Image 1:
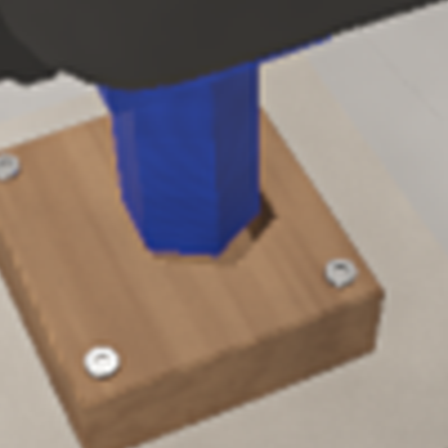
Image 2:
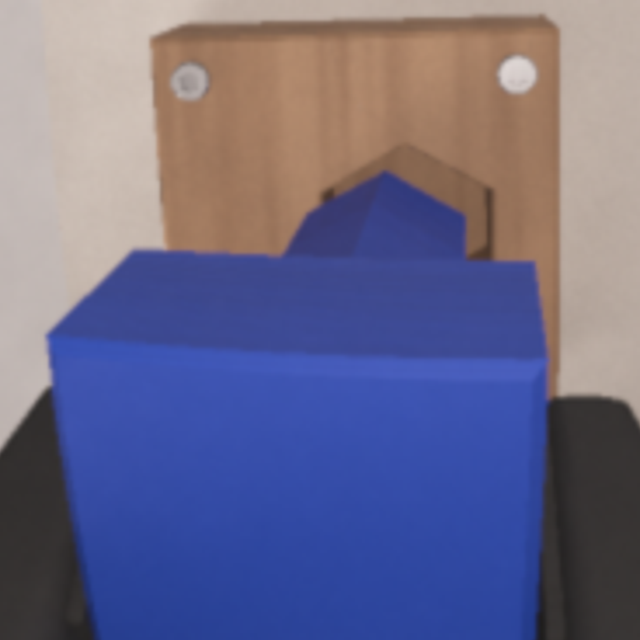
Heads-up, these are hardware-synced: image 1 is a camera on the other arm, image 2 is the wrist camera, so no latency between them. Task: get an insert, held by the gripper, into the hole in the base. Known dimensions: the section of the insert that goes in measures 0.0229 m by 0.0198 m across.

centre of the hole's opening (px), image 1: (202, 209)
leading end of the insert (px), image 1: (190, 205)
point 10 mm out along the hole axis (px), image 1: (202, 170)
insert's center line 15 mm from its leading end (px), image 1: (186, 146)
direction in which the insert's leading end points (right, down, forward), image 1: [0.06, 0.70, 0.71]
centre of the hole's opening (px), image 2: (407, 240)
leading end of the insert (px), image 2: (386, 257)
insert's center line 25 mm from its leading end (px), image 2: (364, 336)
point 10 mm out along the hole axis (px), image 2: (405, 265)
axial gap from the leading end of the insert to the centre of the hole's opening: 3.7 mm
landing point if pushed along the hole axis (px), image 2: (387, 248)
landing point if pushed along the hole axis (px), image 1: (190, 219)
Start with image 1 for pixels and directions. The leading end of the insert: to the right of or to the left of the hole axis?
left
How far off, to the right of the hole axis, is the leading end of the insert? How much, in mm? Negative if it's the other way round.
-1.9
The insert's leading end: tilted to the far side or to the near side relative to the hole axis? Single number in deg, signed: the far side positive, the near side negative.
1
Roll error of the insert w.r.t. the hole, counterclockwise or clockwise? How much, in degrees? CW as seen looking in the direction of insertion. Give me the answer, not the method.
1° clockwise
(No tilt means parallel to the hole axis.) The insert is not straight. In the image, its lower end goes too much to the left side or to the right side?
right
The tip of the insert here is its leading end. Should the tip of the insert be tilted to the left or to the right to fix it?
The tip should be tilted to the left.
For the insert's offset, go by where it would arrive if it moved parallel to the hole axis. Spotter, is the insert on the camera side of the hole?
Yes
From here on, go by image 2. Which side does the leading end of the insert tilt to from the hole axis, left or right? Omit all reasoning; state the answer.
right
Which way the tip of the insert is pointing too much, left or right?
It points too much to the right.
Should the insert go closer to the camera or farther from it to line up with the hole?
Closer
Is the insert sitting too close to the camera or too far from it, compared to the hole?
Too far
